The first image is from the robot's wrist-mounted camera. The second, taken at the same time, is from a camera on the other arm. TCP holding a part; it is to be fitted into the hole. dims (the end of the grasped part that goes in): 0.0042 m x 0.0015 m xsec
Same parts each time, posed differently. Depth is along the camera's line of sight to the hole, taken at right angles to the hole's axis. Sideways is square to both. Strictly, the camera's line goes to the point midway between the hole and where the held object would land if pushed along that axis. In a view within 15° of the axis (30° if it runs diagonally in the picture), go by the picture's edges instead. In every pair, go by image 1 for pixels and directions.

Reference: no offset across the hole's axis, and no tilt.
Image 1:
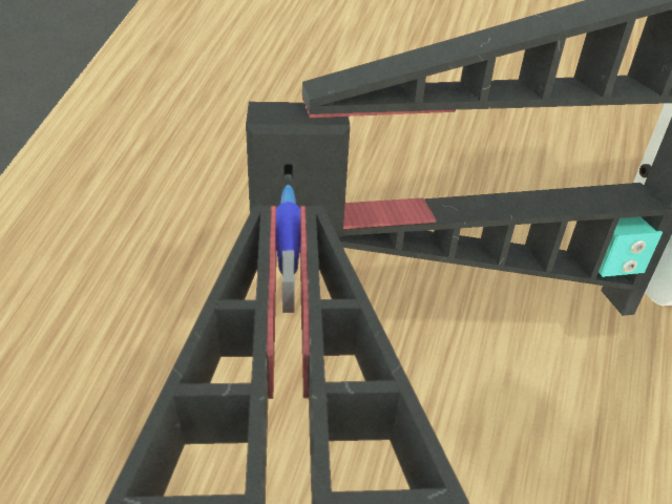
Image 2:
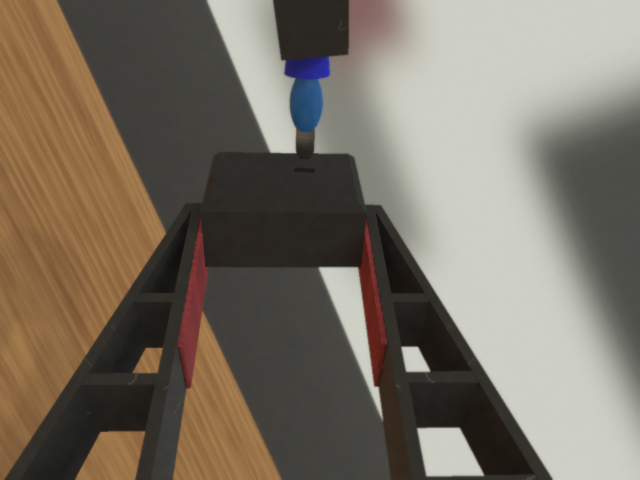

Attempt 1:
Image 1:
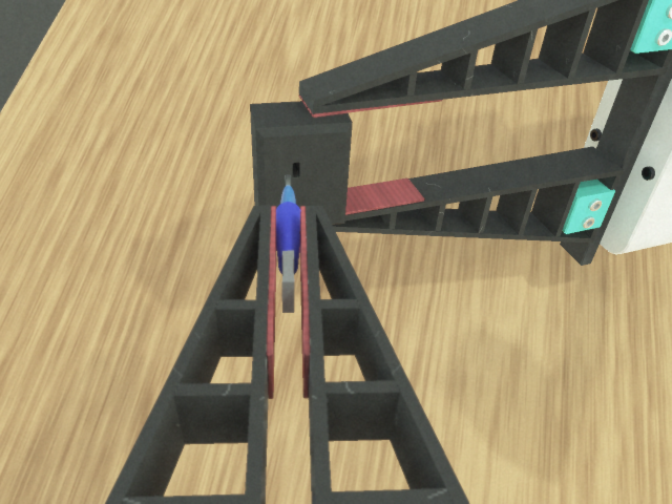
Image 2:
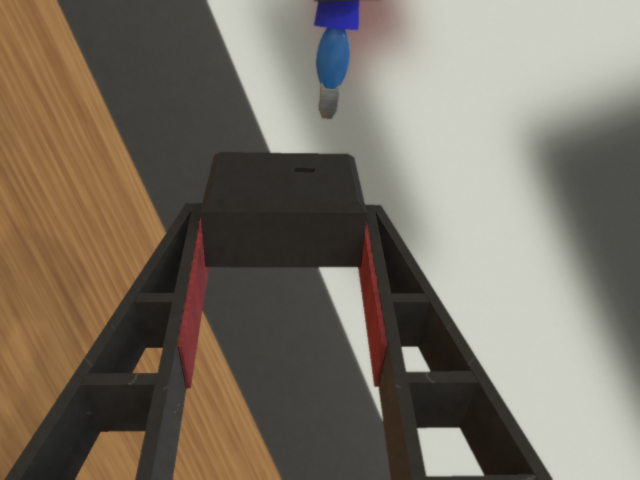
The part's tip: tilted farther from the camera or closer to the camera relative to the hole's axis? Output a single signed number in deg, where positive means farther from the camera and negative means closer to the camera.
6
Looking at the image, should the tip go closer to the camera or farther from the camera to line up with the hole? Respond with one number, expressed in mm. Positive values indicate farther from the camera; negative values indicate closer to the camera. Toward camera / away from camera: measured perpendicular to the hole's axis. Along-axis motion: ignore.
6
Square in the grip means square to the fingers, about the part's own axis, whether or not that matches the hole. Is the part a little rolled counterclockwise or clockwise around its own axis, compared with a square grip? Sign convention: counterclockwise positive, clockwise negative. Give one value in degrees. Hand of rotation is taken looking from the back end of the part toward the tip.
0
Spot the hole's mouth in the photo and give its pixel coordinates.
[296, 170]
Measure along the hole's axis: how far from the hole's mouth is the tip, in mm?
11 mm

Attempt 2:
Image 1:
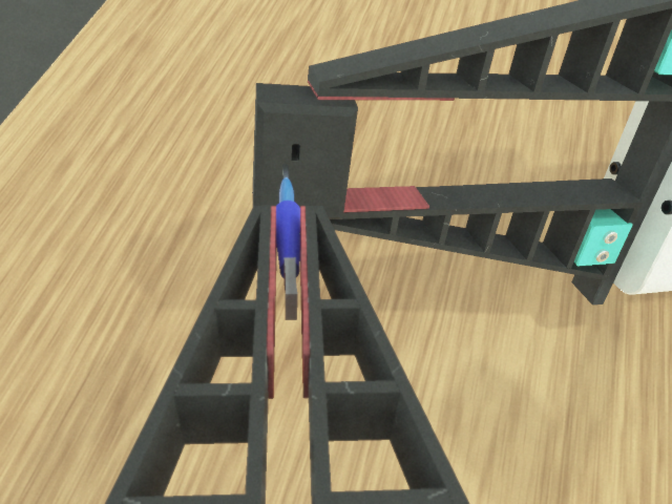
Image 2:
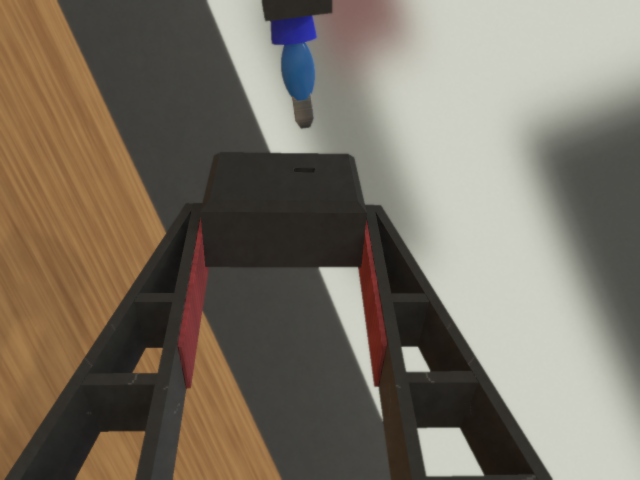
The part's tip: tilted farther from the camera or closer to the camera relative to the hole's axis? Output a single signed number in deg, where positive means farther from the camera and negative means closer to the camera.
-8
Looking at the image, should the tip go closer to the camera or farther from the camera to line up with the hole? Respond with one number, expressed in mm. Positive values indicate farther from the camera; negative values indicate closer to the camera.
1
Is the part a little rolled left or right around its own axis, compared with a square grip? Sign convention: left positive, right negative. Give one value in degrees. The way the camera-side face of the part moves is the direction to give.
0
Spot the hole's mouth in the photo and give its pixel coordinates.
[295, 152]
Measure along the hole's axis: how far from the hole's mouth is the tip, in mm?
9 mm

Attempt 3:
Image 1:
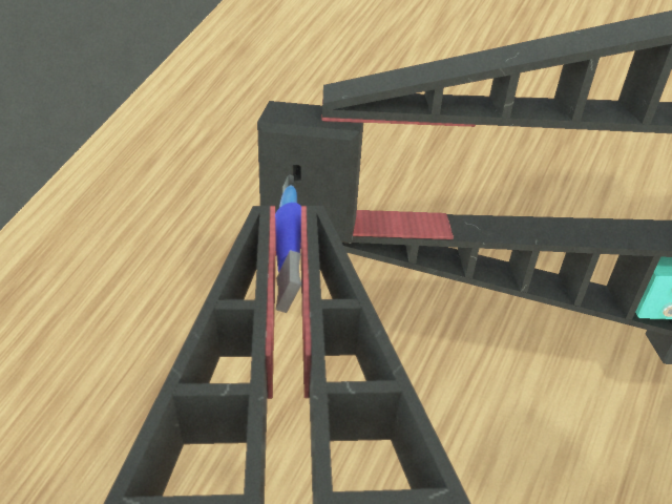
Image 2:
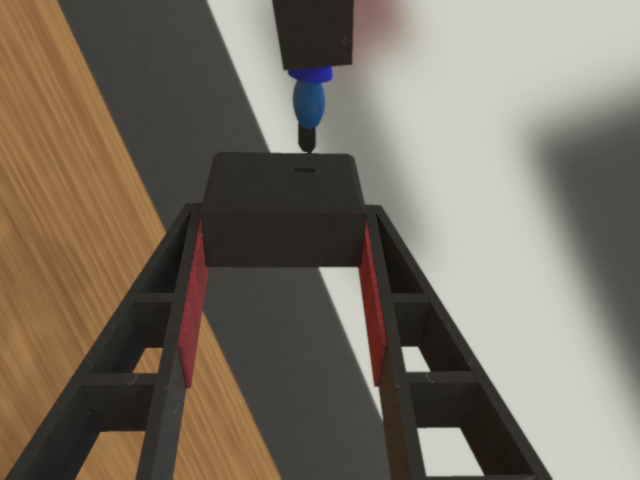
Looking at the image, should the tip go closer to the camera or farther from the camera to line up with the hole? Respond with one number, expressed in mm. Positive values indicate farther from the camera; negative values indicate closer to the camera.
0
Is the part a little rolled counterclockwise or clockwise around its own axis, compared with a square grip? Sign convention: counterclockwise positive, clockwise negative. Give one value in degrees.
-22
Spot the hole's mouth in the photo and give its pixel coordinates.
[296, 173]
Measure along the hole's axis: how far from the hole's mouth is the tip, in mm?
4 mm

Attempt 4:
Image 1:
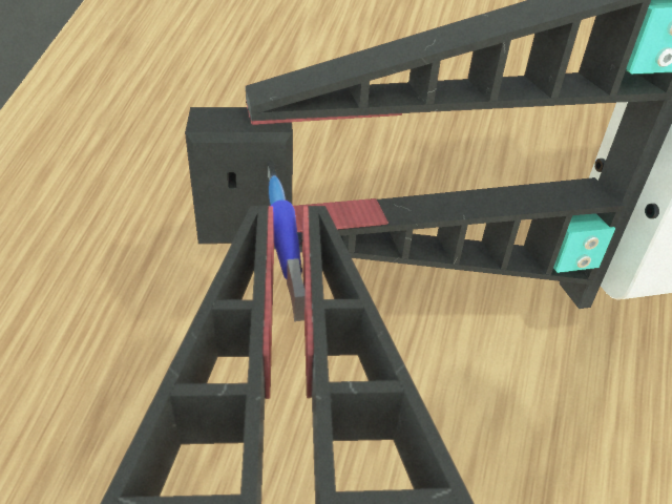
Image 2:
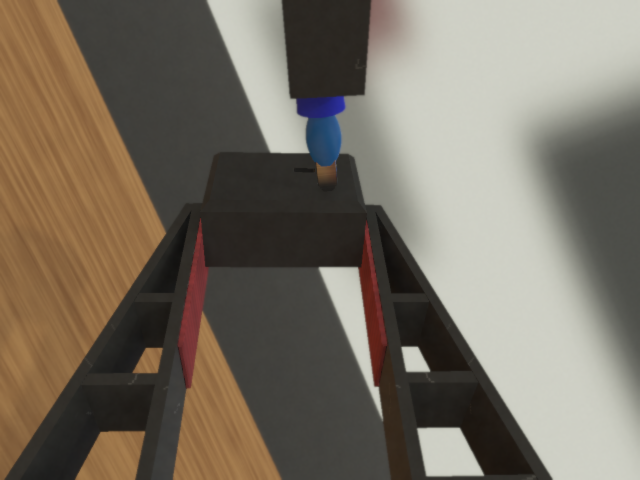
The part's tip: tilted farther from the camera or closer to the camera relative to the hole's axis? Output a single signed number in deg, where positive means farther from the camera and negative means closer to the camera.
-7
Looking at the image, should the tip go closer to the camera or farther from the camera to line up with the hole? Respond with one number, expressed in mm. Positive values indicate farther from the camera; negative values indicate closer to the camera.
5
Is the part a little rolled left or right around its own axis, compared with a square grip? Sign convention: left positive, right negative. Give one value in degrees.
-1
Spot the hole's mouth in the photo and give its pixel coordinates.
[231, 180]
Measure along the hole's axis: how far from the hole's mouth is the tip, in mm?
0 mm
